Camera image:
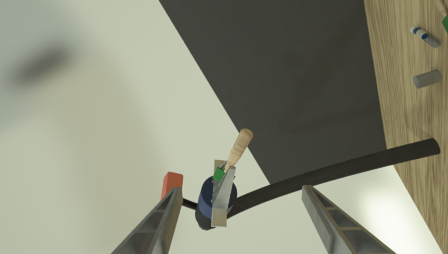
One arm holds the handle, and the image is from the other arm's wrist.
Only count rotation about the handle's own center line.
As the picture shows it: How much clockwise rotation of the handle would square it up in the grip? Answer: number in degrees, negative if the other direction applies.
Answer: -24
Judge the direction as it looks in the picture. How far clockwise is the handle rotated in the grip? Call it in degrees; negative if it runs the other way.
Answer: 24
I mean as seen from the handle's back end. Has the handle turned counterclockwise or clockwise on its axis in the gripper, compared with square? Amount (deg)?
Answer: Counterclockwise, 24 deg
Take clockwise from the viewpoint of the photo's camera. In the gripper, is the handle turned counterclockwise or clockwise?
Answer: Clockwise
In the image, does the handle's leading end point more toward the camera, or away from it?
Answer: Toward
